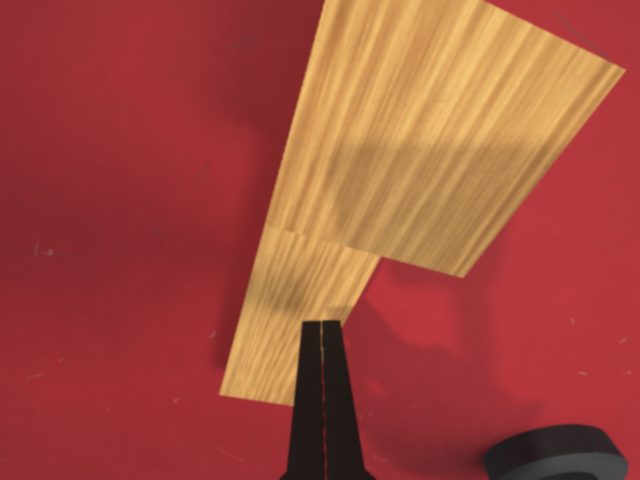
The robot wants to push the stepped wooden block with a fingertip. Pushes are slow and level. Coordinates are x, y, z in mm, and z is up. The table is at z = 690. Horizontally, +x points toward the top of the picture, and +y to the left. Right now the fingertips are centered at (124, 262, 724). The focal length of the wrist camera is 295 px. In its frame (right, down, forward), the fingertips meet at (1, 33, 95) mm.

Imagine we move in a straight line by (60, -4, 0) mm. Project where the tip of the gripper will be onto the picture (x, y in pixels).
(341, 156)

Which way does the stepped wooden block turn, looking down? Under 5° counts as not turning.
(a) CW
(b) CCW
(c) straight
c
